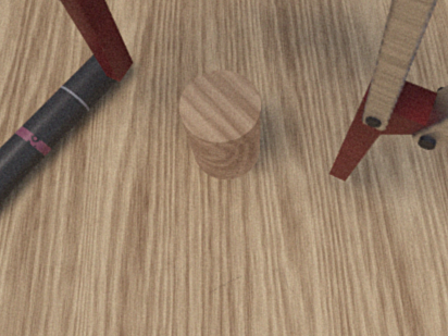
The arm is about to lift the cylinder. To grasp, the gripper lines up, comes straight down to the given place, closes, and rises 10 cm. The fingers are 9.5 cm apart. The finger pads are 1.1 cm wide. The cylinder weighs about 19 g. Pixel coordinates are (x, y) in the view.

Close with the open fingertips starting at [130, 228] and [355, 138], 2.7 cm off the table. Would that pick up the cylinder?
No.
